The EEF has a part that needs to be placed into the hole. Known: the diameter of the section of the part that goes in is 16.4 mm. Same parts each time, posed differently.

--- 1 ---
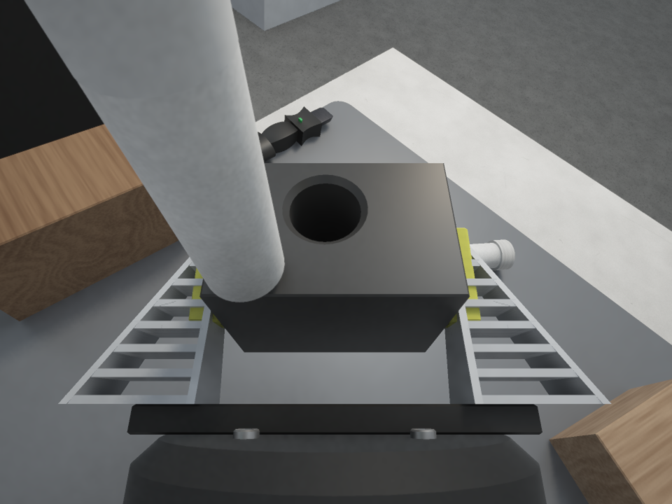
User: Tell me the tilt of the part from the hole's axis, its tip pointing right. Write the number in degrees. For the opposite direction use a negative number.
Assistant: -1

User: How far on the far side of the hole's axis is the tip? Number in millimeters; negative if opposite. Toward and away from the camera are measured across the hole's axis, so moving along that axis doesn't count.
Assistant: -12

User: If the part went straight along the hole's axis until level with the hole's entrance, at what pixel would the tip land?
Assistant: (246, 270)

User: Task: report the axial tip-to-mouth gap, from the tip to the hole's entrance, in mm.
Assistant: 1 mm

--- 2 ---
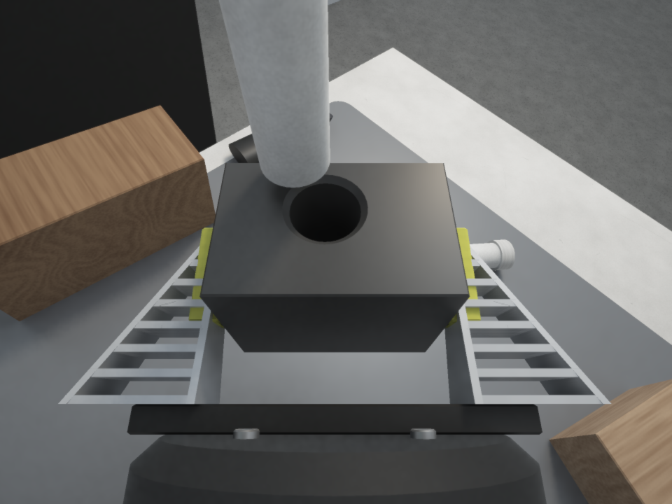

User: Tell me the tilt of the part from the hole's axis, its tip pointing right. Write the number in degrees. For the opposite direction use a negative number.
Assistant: 0

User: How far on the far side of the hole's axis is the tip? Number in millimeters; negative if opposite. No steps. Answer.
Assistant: 10

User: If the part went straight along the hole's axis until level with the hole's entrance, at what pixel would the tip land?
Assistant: (297, 175)

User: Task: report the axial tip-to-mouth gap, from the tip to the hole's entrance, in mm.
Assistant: 4 mm

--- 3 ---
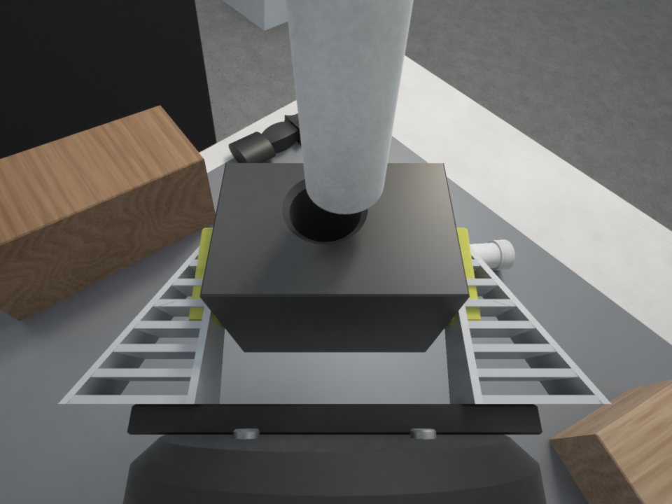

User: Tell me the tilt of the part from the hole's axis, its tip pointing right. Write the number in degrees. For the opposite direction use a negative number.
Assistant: 0

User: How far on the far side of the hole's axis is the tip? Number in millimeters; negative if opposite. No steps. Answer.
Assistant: -1

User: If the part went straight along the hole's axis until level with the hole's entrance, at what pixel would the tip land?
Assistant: (343, 210)

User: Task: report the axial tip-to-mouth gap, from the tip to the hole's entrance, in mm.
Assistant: 9 mm

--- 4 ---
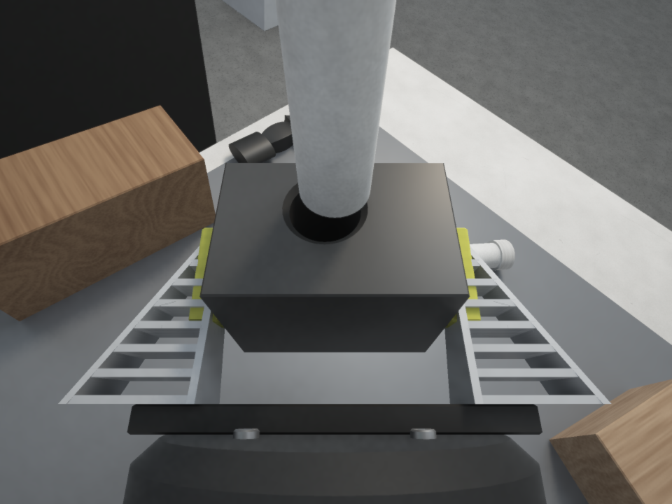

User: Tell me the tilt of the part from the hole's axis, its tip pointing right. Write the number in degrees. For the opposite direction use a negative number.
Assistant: 0

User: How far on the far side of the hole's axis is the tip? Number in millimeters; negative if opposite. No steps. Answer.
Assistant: 3

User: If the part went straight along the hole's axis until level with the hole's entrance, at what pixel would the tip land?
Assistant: (334, 196)

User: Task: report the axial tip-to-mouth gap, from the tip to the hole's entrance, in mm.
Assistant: 2 mm

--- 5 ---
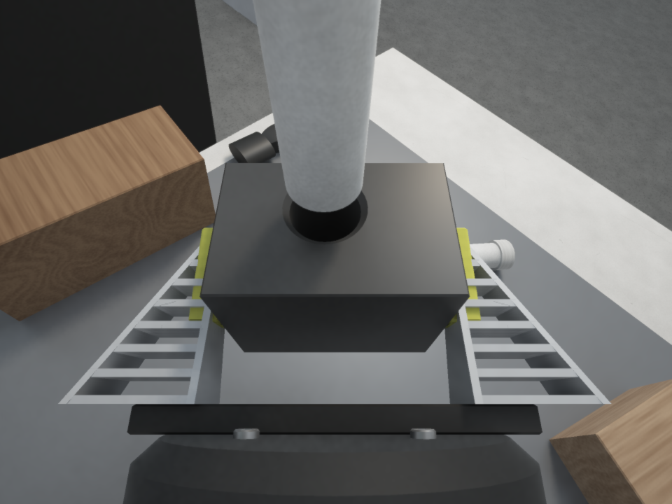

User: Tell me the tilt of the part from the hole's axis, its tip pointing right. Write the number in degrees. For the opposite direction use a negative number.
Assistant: 0

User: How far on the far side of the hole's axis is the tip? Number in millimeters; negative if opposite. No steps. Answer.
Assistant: 0

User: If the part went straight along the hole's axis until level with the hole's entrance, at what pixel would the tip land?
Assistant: (325, 207)

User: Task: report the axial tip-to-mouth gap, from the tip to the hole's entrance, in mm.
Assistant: 9 mm

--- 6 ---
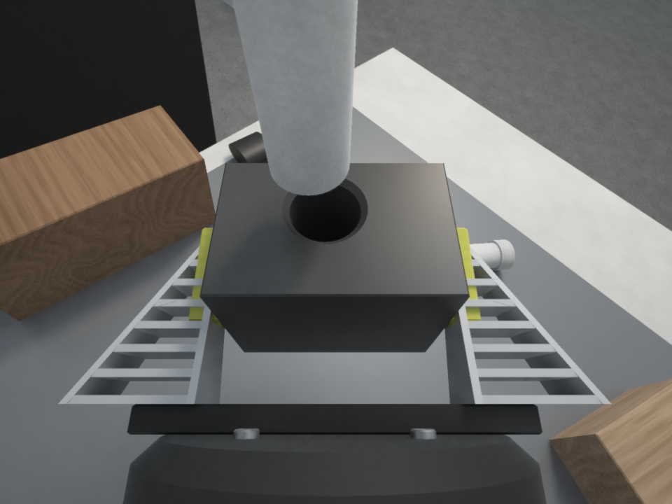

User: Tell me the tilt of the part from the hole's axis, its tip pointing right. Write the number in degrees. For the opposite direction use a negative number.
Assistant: 0

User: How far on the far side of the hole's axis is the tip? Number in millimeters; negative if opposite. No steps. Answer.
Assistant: 2

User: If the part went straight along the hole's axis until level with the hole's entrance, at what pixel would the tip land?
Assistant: (312, 203)

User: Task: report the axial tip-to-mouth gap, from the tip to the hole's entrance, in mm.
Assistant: 12 mm

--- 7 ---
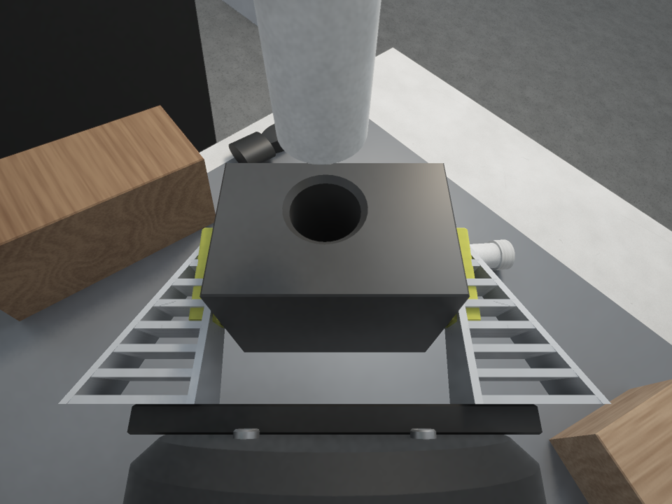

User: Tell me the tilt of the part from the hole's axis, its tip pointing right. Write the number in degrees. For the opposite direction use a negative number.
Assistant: 0

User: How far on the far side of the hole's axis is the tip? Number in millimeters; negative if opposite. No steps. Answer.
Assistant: 0

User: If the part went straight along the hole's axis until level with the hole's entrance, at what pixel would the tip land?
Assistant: (324, 207)

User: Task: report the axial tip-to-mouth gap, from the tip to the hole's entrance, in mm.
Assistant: 22 mm

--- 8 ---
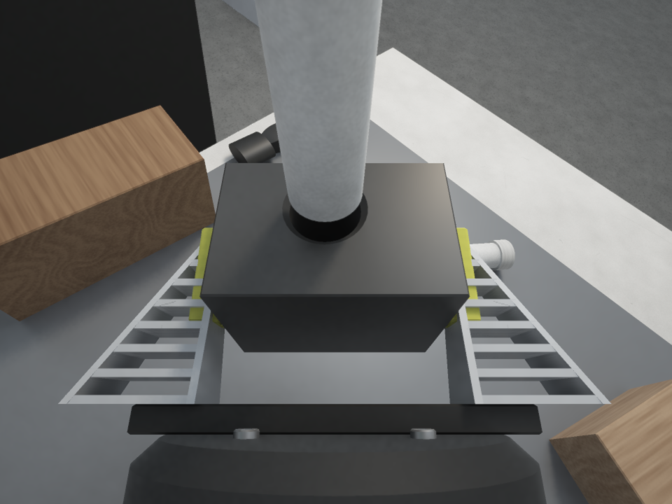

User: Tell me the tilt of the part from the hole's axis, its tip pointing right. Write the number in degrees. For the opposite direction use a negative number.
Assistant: 0

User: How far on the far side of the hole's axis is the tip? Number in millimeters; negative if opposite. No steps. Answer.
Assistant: 0

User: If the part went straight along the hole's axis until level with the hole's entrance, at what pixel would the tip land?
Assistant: (325, 206)

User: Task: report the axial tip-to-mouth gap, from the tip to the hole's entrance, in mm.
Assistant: 5 mm
